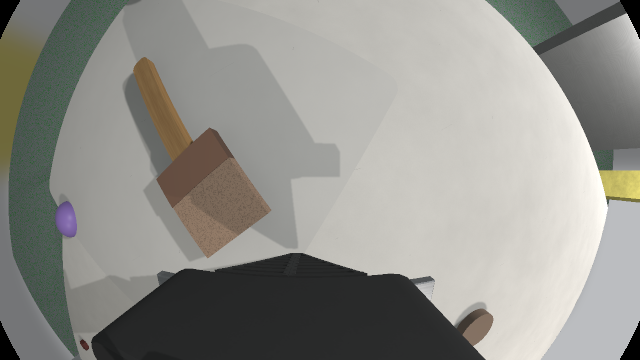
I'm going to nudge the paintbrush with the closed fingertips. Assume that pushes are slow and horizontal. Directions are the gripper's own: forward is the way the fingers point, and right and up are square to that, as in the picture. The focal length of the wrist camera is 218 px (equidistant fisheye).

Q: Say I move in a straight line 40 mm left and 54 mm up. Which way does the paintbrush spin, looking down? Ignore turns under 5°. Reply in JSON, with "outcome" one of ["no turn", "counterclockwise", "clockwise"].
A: {"outcome": "counterclockwise"}

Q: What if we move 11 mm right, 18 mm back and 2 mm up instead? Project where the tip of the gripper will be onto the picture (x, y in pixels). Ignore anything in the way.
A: [313, 263]
